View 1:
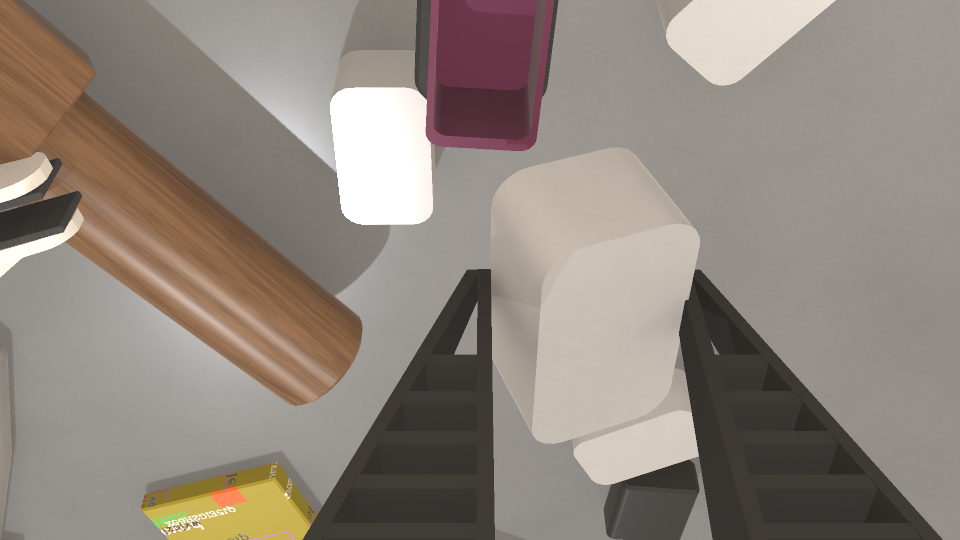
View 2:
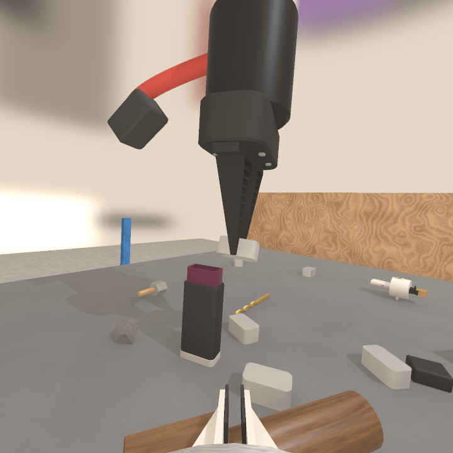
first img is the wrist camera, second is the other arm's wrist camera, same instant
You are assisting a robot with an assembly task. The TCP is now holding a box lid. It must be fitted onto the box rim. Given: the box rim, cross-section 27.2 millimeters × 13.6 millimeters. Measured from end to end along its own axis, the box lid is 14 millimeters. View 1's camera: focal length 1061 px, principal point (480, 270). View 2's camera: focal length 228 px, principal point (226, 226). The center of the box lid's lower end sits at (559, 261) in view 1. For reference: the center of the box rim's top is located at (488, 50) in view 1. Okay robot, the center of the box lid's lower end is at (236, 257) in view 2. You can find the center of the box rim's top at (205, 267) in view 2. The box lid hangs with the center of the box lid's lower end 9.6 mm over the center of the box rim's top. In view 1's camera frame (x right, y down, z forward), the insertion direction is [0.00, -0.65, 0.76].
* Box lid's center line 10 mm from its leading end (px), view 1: (595, 316)
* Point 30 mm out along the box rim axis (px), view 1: (490, 209)
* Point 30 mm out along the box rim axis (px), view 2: (207, 231)
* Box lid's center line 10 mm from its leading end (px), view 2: (239, 245)
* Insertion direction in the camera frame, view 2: [-0.06, 1.00, 0.07]
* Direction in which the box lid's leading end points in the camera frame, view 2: [-0.22, 0.94, -0.26]
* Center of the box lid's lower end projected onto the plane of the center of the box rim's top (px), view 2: (235, 269)
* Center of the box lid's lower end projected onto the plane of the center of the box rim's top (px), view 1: (555, 212)

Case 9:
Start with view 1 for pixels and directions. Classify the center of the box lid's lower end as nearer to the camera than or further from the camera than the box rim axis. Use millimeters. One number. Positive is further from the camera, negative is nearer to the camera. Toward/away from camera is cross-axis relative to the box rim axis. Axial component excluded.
24

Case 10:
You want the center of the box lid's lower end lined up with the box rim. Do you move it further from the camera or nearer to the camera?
Nearer

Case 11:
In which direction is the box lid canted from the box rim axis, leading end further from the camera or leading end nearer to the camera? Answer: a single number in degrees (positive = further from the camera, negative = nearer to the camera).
-5

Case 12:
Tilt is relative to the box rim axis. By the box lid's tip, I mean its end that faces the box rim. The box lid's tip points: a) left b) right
a

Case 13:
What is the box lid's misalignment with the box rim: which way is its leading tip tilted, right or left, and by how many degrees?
Left, 21 degrees

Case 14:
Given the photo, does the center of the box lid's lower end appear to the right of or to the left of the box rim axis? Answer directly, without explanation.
Right

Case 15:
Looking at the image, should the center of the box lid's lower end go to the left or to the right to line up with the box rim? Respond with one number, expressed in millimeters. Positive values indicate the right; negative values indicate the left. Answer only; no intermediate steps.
-7

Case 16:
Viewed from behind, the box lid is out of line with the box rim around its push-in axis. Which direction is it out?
Counterclockwise

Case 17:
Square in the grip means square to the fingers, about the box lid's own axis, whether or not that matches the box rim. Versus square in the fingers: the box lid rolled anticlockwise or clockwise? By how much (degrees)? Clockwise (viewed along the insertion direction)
1° clockwise

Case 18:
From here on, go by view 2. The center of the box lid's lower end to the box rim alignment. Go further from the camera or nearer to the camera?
Nearer

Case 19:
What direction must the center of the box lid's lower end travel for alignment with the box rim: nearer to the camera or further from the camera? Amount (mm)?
1 mm nearer
